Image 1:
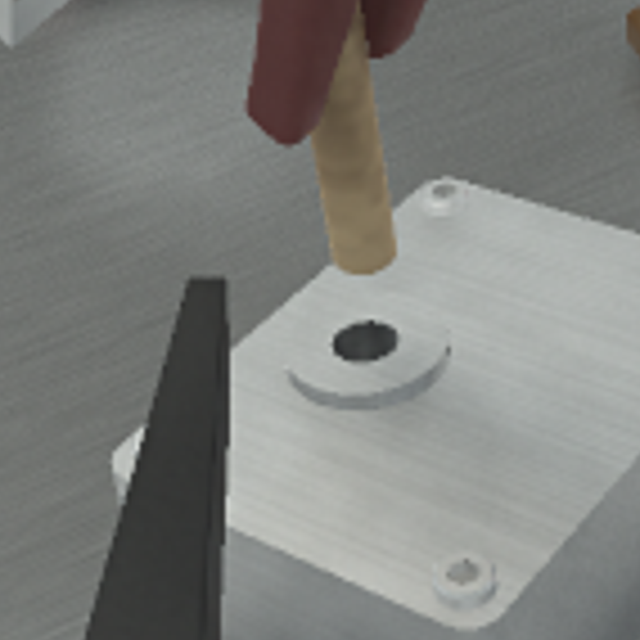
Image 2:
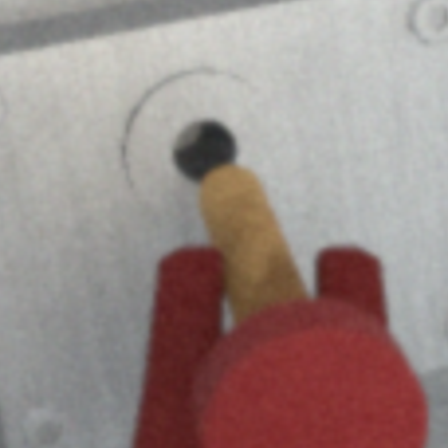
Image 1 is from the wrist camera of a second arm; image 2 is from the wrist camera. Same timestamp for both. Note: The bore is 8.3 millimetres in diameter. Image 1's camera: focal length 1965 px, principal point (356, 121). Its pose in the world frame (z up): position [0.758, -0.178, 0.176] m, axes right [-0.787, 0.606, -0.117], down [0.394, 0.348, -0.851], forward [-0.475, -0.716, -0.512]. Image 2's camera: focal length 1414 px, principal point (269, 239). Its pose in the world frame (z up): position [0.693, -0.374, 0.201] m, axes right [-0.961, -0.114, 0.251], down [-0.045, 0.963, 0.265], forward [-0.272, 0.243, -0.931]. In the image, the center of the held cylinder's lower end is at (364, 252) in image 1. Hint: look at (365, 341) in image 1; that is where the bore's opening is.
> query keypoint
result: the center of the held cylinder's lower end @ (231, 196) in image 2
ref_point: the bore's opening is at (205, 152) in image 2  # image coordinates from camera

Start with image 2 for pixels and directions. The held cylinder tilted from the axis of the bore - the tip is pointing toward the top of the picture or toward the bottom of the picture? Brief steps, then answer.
Tip at (231, 196)
50 mm back along its center line: (302, 394)
If it were straight, that would be at (365, 337)
The difference has a component of 53.9 px toward the bottom of the picture
At about 11.12 px/mm, that's 53.9 / 11.12 = 4.8 mm
Its back end leans asin(4.8 / 50) = 6° that way, so its tip points toward the top of the picture
Final answer: up
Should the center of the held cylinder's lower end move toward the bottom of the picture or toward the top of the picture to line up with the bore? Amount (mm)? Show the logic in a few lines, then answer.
Tip at (231, 196), bore at (205, 152)
Gap along the axis ≈ 14.4 mm
Pushed straight in, it lands at (205, 169)
Its miss has a component of 17.6 px toward the bottom of the picture
Scale that way ≈ 7.73 px/mm
Offset = 17.6 / 7.73 = 2.3 mm
Final answer: 2.3 mm up
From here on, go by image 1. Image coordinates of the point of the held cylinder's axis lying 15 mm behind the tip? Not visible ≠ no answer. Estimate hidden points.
(348, 156)
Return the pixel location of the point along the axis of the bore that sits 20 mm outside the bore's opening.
(346, 206)
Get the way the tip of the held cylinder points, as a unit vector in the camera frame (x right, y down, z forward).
[0.12, 0.77, 0.63]
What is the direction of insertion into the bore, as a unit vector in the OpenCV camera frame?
[0.12, 0.85, 0.51]
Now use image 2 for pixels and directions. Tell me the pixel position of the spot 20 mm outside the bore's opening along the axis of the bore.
(242, 188)
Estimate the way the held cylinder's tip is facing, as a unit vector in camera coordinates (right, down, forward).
[-0.15, -0.36, 0.92]
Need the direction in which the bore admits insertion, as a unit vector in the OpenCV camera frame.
[-0.25, -0.26, 0.93]
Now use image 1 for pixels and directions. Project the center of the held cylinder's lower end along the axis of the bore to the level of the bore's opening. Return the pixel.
(378, 348)
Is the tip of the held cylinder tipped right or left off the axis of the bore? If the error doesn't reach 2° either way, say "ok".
ok
